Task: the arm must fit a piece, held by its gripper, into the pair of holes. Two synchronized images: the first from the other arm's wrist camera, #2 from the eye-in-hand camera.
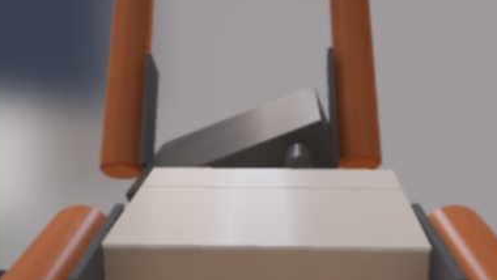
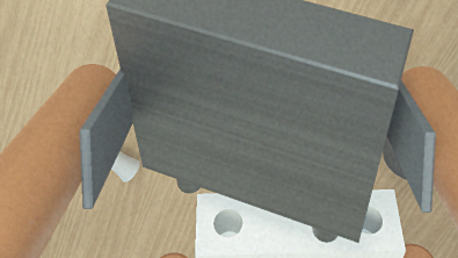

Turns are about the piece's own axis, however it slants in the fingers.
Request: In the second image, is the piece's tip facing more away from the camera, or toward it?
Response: Away
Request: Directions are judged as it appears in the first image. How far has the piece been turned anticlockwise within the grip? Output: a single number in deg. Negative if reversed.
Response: 19.7
